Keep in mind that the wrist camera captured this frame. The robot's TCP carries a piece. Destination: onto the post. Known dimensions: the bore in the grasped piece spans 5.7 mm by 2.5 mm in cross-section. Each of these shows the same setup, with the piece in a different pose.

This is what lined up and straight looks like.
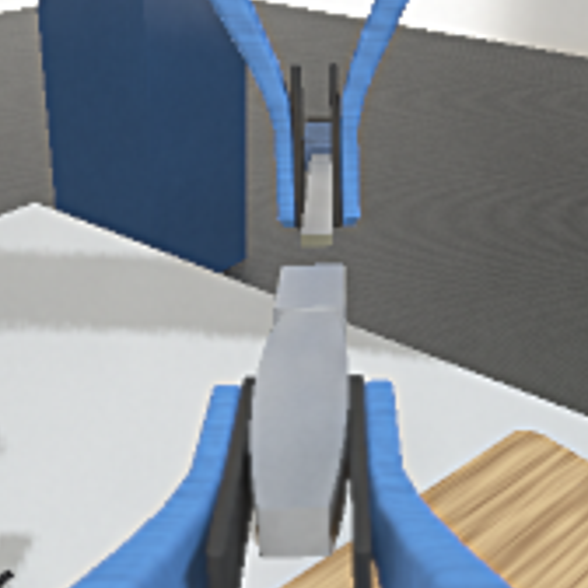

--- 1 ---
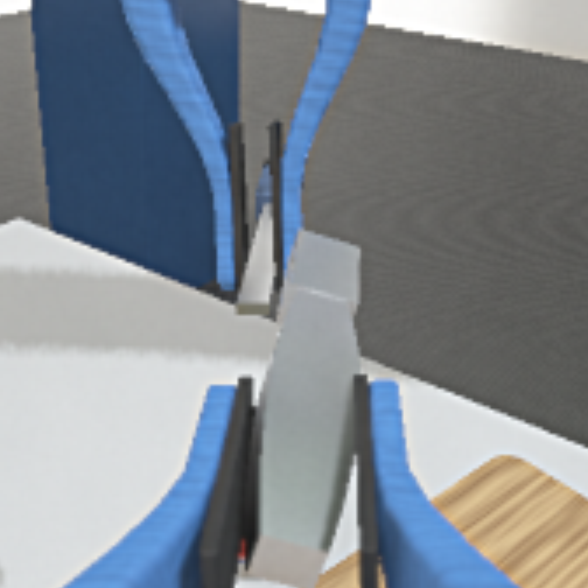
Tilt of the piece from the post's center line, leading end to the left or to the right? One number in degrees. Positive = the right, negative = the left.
1

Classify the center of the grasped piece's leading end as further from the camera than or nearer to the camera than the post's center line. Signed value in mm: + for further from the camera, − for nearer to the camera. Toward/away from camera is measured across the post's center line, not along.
-16.0

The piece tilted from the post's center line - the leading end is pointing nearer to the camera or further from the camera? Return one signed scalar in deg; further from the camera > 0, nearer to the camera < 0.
-8
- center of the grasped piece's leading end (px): (323, 255)
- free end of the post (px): (252, 309)
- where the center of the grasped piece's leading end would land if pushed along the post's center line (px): (324, 227)
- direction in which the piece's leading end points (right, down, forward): [0.04, -0.40, 0.92]

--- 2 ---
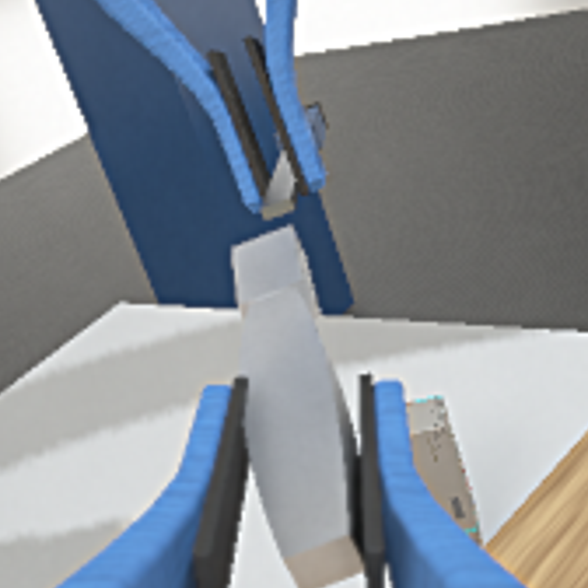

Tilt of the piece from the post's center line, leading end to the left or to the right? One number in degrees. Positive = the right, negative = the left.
-13

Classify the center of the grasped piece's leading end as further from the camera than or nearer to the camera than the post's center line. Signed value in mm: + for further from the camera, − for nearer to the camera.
1.5

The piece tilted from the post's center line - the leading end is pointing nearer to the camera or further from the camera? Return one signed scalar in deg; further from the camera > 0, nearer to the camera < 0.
-8
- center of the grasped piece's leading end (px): (269, 252)
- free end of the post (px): (277, 209)
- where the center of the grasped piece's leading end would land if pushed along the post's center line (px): (279, 218)
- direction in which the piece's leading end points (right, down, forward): [-0.15, -0.41, 0.90]

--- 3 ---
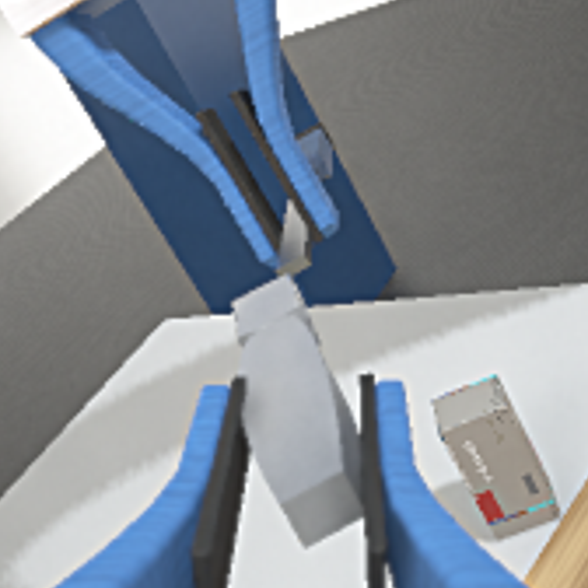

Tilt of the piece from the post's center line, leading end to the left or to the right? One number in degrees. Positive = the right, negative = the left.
-8

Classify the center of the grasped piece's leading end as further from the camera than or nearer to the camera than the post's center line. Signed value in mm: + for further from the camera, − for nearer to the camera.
2.1

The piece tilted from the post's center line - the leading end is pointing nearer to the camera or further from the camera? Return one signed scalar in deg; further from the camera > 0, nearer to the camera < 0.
6
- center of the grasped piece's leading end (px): (269, 304)
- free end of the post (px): (293, 267)
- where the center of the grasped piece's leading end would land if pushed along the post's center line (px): (275, 276)
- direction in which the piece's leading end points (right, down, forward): [-0.15, -0.18, 0.97]
